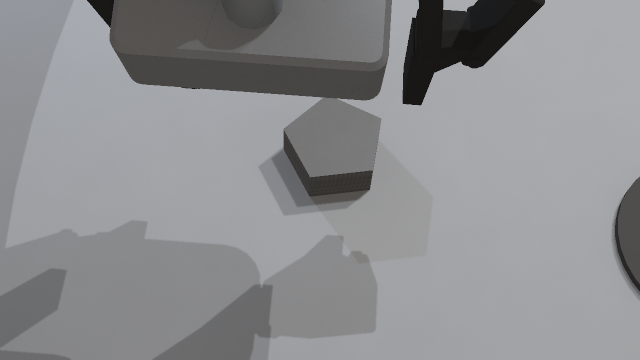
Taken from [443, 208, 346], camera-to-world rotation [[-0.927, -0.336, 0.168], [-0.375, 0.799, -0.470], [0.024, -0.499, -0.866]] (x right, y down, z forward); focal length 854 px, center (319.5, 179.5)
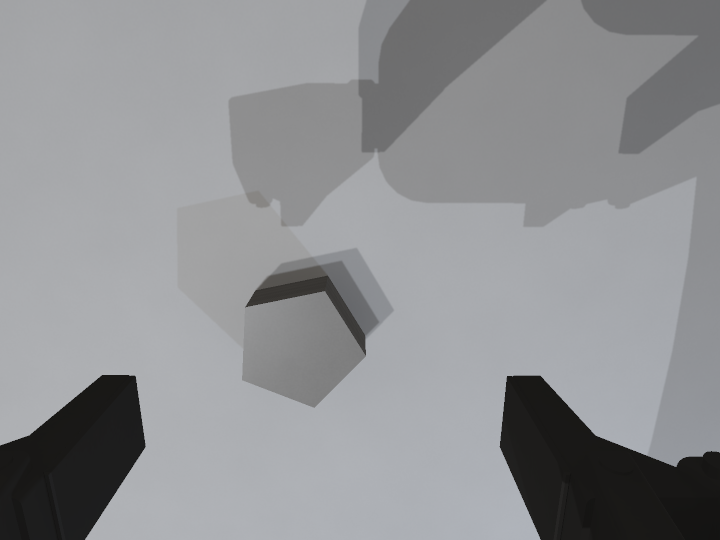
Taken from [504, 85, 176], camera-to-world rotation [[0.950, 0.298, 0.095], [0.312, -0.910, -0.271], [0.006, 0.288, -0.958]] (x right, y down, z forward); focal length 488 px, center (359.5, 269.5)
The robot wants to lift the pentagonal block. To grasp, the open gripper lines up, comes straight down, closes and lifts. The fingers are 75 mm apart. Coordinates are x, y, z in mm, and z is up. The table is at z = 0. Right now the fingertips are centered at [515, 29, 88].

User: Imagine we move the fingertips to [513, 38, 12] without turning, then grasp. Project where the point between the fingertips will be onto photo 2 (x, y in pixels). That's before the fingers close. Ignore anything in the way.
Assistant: [338, 264]

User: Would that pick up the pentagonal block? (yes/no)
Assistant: no

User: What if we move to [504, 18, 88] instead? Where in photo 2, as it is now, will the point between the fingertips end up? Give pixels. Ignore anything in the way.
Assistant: [257, 440]

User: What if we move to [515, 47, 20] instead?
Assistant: [352, 249]

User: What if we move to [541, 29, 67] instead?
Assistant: [423, 393]

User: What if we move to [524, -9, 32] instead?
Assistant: [325, 418]
